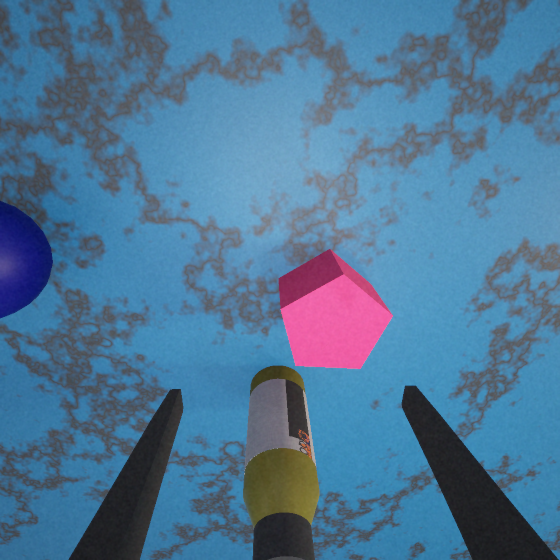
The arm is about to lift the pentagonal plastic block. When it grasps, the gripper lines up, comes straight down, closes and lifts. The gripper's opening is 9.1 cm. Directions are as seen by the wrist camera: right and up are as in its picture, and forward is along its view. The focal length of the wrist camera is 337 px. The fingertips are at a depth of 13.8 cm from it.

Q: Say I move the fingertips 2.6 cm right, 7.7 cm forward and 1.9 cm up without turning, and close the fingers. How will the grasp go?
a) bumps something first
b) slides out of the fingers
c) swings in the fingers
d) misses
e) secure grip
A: e

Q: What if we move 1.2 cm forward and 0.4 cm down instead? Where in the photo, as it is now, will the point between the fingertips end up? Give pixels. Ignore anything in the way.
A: (292, 396)

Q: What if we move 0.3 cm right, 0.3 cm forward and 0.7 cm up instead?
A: (301, 376)

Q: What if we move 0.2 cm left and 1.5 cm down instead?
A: (289, 432)

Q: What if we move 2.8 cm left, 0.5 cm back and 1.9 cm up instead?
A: (224, 353)

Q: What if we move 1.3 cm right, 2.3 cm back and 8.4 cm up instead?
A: (335, 174)

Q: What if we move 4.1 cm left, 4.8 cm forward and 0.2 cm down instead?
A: (215, 370)

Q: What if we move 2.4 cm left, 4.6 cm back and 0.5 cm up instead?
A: (214, 438)

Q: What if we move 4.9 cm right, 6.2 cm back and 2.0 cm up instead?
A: (520, 403)
